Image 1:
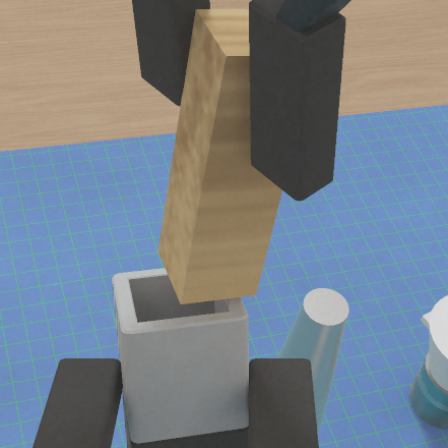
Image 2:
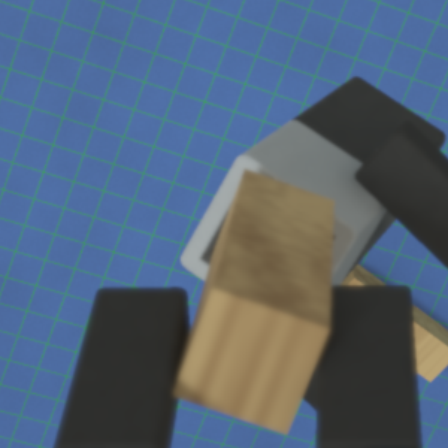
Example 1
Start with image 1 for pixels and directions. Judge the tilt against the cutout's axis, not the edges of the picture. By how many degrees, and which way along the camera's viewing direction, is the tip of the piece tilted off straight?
13.8° away from the camera
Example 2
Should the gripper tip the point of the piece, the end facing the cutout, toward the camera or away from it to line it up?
Toward the camera
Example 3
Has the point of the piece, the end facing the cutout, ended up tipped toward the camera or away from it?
Away from it
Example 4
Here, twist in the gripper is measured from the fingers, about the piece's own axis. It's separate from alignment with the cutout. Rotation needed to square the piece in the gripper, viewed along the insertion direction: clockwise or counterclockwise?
Counterclockwise
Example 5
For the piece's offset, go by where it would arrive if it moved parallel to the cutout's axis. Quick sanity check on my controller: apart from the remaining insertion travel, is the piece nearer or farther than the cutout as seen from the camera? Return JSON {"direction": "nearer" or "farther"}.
{"direction": "farther"}
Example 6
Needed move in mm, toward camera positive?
0.9 mm
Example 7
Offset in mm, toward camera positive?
-0.9 mm
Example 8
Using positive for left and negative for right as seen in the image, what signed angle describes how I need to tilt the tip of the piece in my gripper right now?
-9.9°
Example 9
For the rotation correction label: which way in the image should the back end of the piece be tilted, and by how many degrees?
Left, 9.9°
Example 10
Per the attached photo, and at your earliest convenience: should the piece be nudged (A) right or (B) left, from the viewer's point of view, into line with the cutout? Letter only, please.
B
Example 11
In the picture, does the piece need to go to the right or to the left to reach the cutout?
It needs to go to the left.
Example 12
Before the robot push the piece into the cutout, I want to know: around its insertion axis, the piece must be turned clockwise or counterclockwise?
Clockwise
